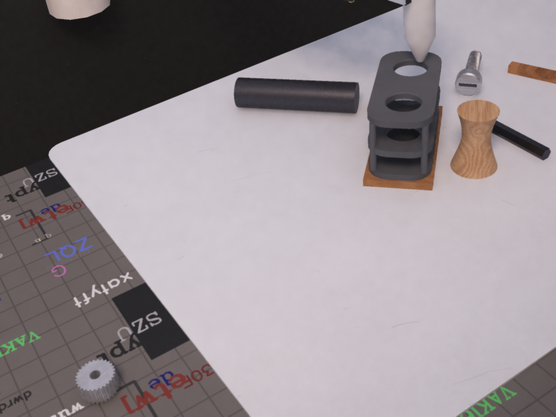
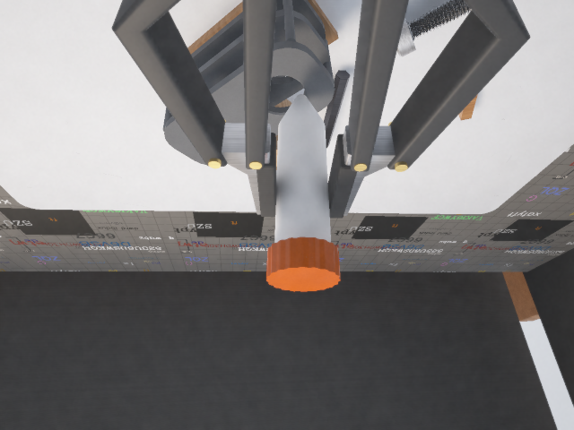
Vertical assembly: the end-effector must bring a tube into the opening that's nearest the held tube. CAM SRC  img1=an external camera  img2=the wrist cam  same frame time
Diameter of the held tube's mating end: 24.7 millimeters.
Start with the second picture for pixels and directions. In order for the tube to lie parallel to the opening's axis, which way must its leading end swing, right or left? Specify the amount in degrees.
left, 3°

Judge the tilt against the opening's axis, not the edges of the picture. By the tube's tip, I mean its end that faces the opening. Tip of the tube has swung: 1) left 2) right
2

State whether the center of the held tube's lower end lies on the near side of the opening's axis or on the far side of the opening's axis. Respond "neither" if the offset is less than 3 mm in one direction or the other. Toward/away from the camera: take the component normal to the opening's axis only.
neither

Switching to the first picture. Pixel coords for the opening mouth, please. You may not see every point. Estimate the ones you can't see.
[410, 67]

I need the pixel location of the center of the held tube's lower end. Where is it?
[420, 60]

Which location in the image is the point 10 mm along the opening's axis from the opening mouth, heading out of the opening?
[410, 56]

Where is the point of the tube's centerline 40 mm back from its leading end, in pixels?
[419, 14]

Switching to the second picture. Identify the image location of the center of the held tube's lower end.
[301, 98]

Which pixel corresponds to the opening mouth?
[281, 96]

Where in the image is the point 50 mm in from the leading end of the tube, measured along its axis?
[302, 171]

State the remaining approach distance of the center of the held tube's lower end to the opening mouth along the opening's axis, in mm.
2.0 mm

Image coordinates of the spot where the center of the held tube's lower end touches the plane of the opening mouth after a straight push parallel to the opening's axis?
[301, 95]

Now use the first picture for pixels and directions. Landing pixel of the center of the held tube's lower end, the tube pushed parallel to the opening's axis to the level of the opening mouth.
[420, 62]

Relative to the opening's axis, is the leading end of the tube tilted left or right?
right

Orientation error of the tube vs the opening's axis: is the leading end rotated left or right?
right
